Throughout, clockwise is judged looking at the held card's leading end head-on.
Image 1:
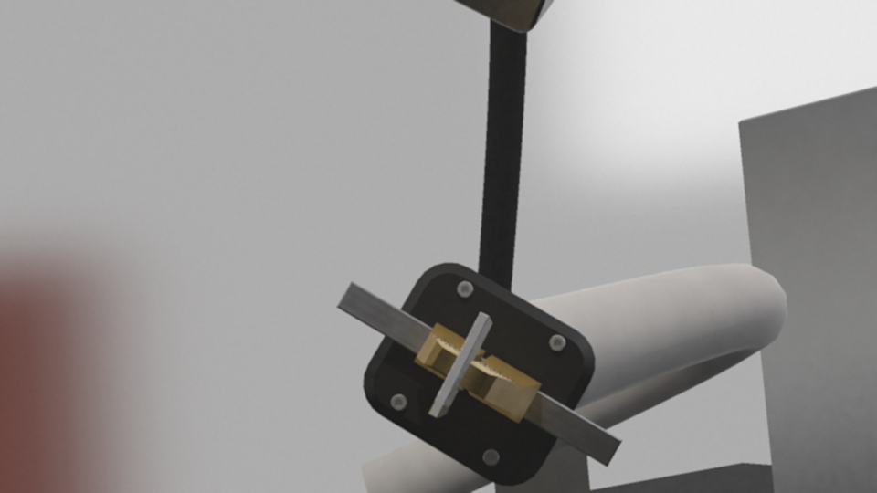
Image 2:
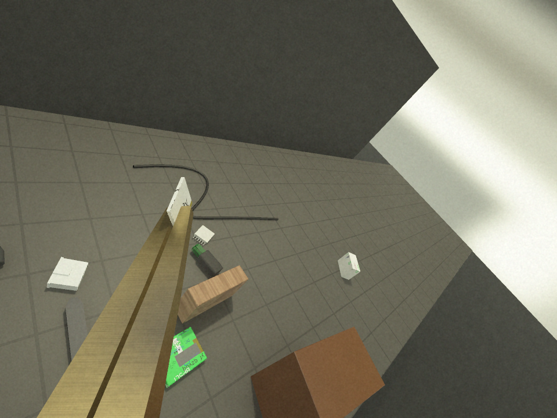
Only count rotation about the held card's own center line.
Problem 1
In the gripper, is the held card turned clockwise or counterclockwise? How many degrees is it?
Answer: counterclockwise, 3.1°
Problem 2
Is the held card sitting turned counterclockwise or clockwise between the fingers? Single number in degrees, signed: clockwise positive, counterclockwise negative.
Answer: -3.1
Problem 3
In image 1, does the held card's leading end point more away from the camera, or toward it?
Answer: toward
